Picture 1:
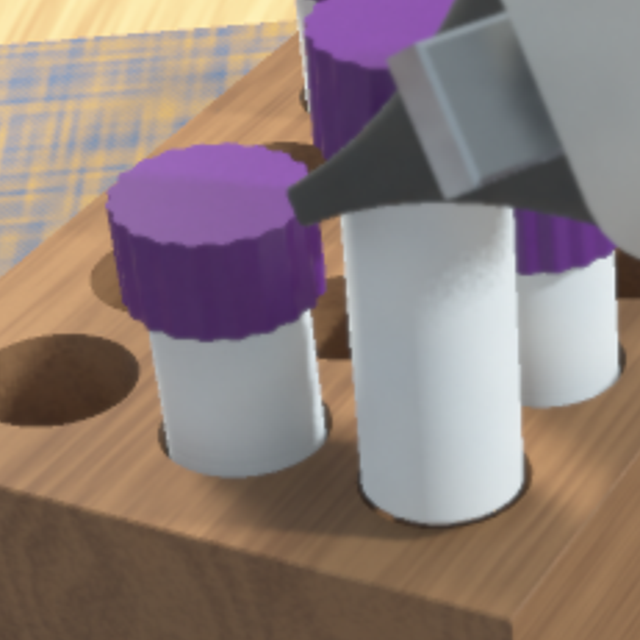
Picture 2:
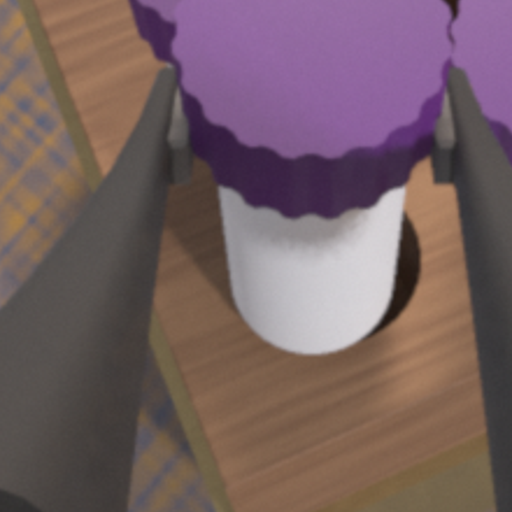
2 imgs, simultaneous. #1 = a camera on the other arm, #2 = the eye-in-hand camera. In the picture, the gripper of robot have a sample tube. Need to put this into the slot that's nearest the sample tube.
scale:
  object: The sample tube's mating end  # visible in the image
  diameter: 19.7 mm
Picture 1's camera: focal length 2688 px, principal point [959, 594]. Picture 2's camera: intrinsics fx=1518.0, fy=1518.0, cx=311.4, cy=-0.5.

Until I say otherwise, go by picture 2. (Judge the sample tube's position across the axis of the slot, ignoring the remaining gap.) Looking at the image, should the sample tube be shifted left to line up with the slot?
No
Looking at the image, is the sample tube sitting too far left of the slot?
Yes
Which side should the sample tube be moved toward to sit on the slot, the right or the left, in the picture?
right
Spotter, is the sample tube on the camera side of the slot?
Yes
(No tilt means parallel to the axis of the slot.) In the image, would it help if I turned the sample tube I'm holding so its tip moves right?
Yes
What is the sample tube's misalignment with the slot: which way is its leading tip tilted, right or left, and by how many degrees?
Left, 3 degrees
